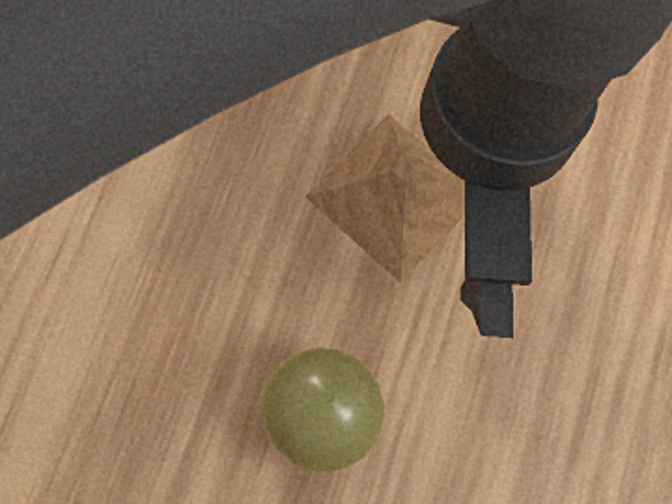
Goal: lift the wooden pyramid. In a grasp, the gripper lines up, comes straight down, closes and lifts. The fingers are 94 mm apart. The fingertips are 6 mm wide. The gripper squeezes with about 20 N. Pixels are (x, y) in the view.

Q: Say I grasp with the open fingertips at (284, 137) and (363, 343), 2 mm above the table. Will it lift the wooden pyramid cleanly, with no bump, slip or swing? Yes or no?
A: No
